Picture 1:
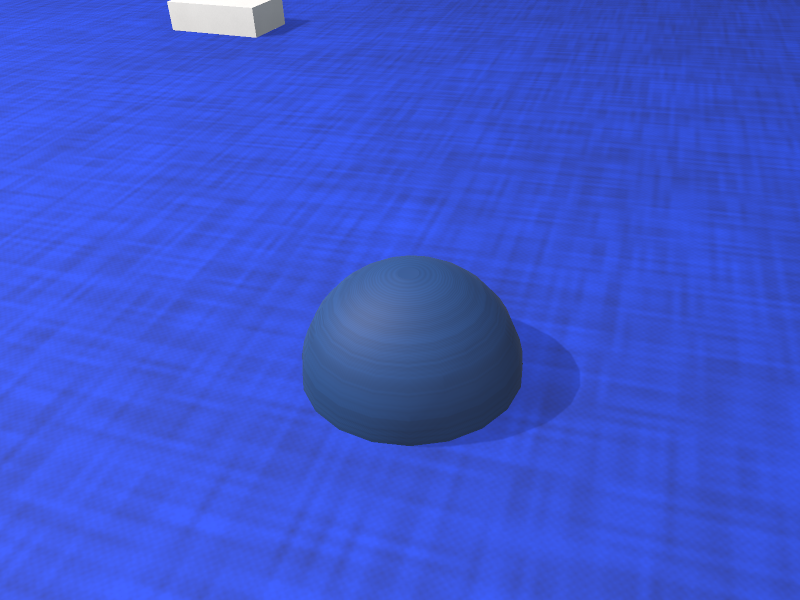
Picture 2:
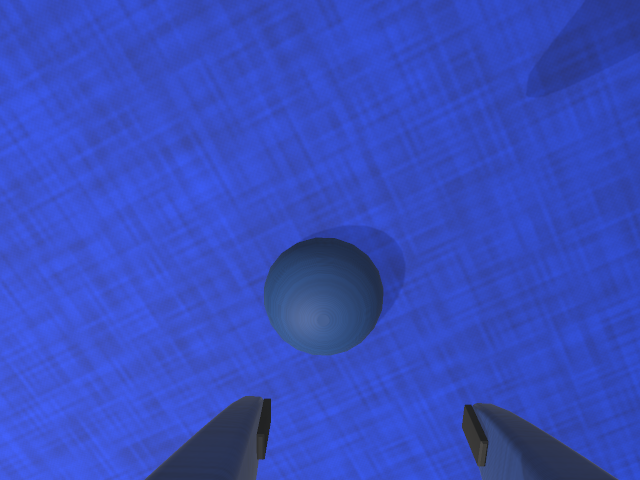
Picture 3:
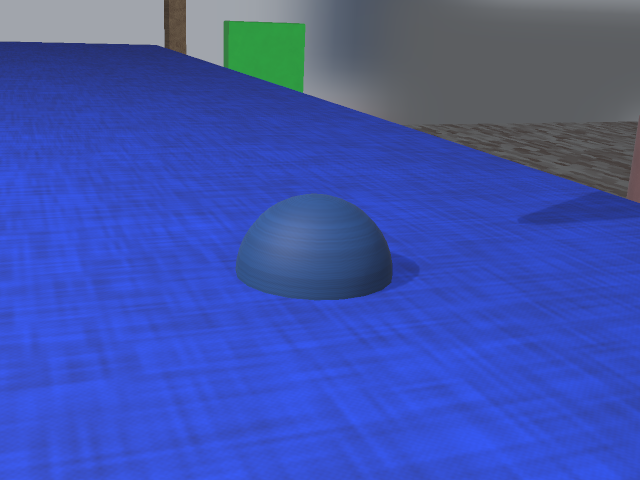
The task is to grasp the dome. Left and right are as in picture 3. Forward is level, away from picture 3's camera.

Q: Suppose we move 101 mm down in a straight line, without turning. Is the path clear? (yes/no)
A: no
